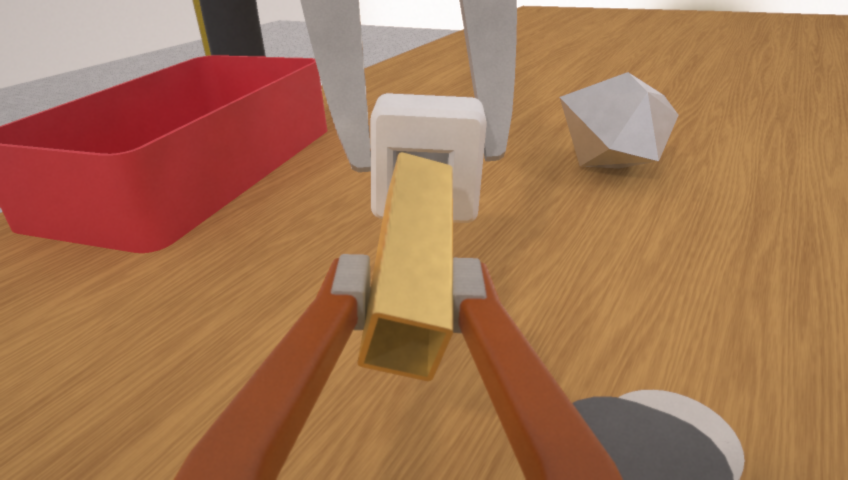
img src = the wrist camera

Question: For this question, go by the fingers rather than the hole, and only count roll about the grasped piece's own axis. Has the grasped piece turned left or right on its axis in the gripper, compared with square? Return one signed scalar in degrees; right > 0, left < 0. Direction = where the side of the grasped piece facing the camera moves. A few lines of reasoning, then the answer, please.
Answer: Across its tip, its midline runs from (392, 175) to (445, 189)
Square in the fingers, that would run from (391, 180) to (446, 183)
So it's rolled about 13° right
=> 13
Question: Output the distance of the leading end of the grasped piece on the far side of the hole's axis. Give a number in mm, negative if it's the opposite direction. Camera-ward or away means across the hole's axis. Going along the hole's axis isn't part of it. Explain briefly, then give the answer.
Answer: Tip at (419, 182), hole at (419, 180)
Gap along the axis ≈ 10.8 mm
Pushed straight in, it lands at (420, 171)
Its miss has a component of 8.6 px to the near side
Scale that way ≈ 2.44 px/mm
Offset = 8.6 / 2.44 = 3.5 mm
=> -3.5
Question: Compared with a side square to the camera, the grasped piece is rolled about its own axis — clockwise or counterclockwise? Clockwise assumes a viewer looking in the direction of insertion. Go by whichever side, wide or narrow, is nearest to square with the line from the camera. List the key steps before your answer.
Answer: Across its tip, its midline runs from (392, 175) to (445, 189)
Square to the camera, that would run from (391, 179) to (446, 185)
So it's rolled about 11° clockwise
=> Clockwise
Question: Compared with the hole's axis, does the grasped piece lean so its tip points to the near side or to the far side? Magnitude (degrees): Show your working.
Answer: If it were straight, the grasped piece would be seen about 23° from end-on
It's seen about 30° from end-on
Its tail end leans 30 - 23 = 7° to the far side, so its tip points to the near side
=> Near side, 7°
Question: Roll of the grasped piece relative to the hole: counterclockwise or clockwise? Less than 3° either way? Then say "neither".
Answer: Clockwise
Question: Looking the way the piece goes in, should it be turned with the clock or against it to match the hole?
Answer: Against it
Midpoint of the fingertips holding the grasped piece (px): (409, 275)
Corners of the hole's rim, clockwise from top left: (392, 152), (449, 155), (445, 206), (391, 203)
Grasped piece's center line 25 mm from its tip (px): (415, 221)
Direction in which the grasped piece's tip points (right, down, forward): [0.04, -0.59, 0.81]
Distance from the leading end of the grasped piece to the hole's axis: 3.5 mm
